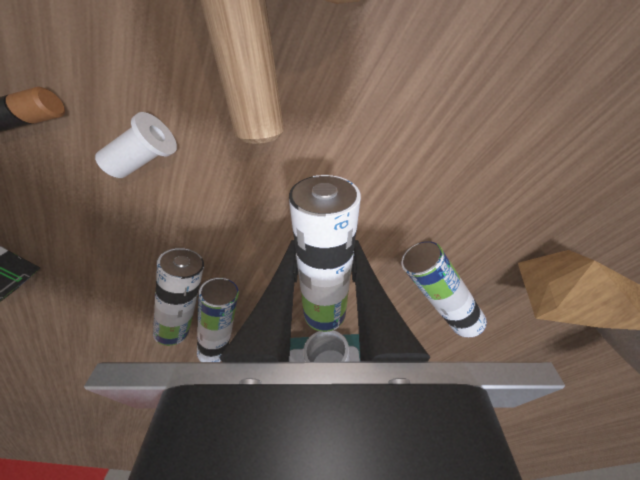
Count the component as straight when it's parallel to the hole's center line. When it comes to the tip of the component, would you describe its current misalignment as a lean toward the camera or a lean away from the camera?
Away
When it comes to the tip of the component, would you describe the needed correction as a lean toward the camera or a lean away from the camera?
Toward
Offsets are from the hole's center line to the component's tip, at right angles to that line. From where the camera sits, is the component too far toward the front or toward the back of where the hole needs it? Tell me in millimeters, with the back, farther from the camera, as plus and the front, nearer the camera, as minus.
+4.6 mm
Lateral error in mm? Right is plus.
3.5 mm
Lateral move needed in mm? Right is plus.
-3.5 mm
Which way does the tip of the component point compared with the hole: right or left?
Left
